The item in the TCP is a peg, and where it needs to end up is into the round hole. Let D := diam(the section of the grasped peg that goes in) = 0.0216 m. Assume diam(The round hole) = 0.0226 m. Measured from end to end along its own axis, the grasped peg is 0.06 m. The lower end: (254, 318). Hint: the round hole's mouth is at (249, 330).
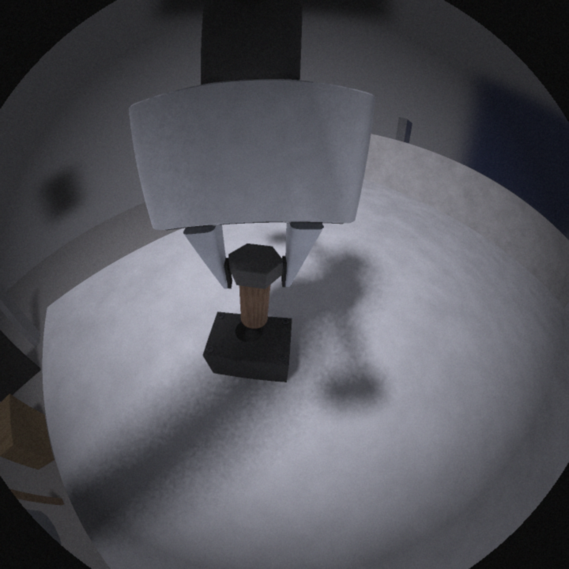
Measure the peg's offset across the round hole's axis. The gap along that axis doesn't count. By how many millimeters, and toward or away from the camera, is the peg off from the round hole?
8.3 mm away from the camera.

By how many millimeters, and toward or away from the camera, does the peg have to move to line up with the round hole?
8.3 mm toward the camera.

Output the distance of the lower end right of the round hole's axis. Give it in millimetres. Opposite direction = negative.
5.4
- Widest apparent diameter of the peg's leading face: 23 px
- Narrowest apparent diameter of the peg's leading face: 18 px
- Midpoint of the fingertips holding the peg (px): (256, 284)
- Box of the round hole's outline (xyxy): [235, 319, 263, 342]
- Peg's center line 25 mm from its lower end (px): (254, 297)
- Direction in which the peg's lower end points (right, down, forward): [-0.10, 0.72, 0.69]
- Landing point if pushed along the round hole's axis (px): (254, 321)
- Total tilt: 5 degrees
